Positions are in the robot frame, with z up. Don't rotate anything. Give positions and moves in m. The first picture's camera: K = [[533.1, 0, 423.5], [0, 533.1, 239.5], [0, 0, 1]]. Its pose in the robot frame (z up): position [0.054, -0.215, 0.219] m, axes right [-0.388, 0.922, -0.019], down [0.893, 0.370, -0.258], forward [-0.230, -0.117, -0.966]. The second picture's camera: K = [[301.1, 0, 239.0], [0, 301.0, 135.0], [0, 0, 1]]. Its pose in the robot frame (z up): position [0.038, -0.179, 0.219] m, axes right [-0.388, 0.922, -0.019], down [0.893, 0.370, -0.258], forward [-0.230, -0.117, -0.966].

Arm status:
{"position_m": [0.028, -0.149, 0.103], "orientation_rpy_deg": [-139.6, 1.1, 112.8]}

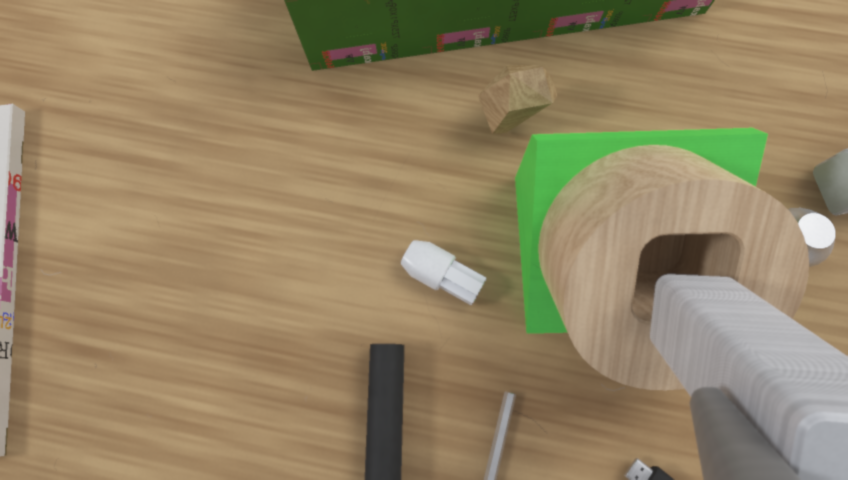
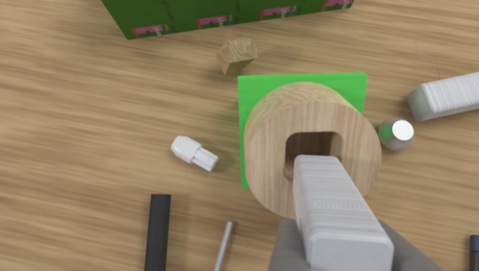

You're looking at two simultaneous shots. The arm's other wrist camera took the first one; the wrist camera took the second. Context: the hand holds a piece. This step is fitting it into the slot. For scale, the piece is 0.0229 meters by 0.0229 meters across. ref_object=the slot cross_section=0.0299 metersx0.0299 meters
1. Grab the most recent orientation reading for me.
[-139.6, 1.1, 112.8]
